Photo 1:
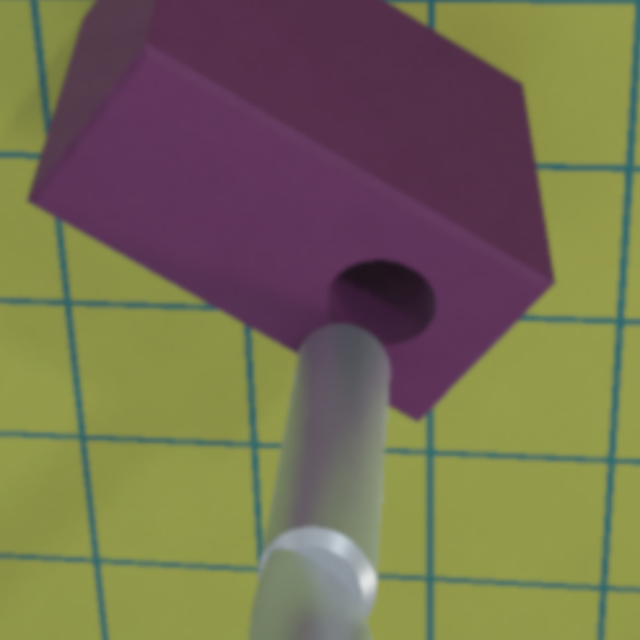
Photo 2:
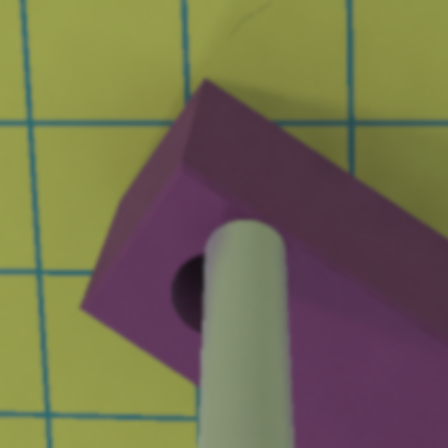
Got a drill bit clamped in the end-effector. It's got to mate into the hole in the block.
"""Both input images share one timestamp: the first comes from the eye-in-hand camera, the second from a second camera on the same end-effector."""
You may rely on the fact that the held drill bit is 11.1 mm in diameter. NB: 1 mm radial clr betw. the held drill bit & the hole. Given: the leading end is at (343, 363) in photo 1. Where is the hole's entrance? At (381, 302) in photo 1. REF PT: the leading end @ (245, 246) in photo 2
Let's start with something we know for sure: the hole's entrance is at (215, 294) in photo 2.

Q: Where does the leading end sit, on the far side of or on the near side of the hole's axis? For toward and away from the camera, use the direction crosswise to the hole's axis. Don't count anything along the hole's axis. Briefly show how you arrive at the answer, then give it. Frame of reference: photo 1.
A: Photo 1: leading end at (343, 363), hole at (381, 302)
Photo 2: leading end at (245, 246), hole at (215, 294)
Let g be the gap along the axis, d the offset away from photo 1's camera, and s the offset to the right in photo 1
s ≈ -4.4 mm
In photo 1 it looks 6.9 mm out along the axis: 0.69 g + 0.73 d + 0.01 s = 6.9
In photo 2 it looks -7.1 mm out along the axis: 0.47 g - 0.87 d + 0.14 s = -7.1
Solving: g = 1.4 mm, d = 8.2 mm
So: Far side
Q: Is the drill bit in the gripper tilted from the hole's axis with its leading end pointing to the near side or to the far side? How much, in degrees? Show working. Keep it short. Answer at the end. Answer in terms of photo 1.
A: If it were straight, the drill bit would be seen about 45° from end-on
It's seen about 29° from end-on
Its rear end leans 45 - 29 = 16° to the near side, so its leading end points to the far side
So: 16° to the far side
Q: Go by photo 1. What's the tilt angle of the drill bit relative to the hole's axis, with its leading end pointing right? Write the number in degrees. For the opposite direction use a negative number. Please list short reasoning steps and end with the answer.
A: Leading end at (343, 363)
30 mm back along its center line: (324, 518)
If it were straight, that would be at (340, 592)
The difference has a component of 15.2 px left
At about 9.98 px/mm, that's 15.2 / 9.98 = 1.5 mm
Its rear end leans asin(1.5 / 30) = 3° that way, so its leading end points right
So: 3
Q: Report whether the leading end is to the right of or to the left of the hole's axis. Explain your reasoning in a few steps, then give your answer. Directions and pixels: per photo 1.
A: Leading end at (343, 363), hole at (381, 302)
Gap along the axis ≈ 1.4 mm
Pushed straight in, it lands at (343, 354)
Its miss has a component of 37.3 px left
Scale that way ≈ 8.42 px/mm
Offset = 37.3 / 8.42 = 4.4 mm
So: Left
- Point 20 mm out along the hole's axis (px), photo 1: (383, 442)
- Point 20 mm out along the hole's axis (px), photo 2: (203, 370)
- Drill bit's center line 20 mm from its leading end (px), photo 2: (246, 356)
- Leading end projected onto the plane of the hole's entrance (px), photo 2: (246, 241)
